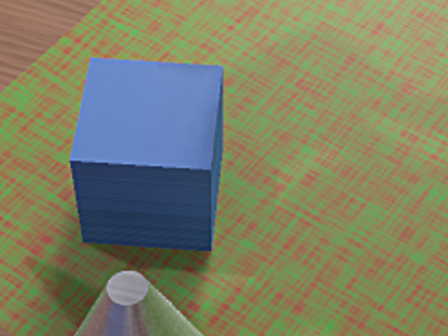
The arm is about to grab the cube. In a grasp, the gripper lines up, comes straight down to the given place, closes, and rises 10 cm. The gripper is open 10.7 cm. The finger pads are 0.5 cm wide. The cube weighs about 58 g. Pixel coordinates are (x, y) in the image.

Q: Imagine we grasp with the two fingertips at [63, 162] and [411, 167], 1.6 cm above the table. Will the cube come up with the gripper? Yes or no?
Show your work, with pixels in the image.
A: Way in: clear.
The fingers overlap it by 2.5 cm from their tips.
Width at the pads: 3.9 cm
Once gripped, the pads press on it head-on.
Weight: about 58 g
Center of mass: [151, 155], 0.0 cm horizontally from the middle of where it's gripped
The pads can hold that.
Answer: Yes
